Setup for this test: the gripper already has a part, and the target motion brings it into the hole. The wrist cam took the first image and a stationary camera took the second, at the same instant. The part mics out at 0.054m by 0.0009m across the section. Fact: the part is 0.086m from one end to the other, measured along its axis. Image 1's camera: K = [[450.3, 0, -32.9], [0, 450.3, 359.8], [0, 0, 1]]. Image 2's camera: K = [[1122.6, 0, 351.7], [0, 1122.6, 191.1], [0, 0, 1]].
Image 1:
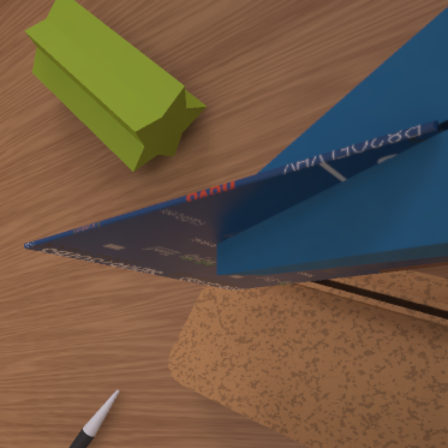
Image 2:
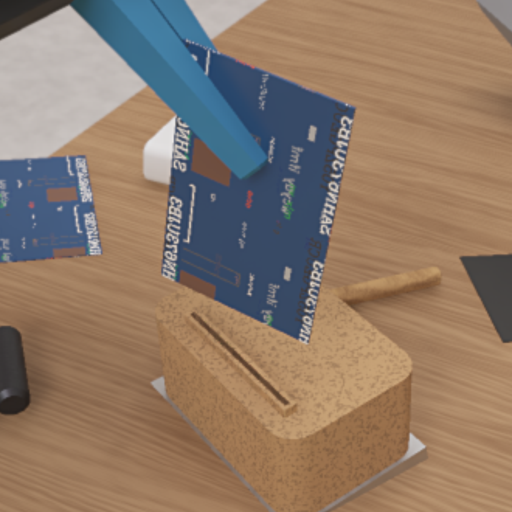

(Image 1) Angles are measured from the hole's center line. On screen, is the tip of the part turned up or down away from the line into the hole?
up

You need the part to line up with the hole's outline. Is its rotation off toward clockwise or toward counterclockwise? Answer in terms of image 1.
It's off toward counterclockwise.

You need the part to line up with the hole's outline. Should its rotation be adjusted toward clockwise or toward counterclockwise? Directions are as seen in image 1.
It should be adjusted toward clockwise.

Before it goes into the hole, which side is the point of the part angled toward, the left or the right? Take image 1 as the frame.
It's angled toward the right.

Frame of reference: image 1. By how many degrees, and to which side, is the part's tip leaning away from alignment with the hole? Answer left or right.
9 degrees, right
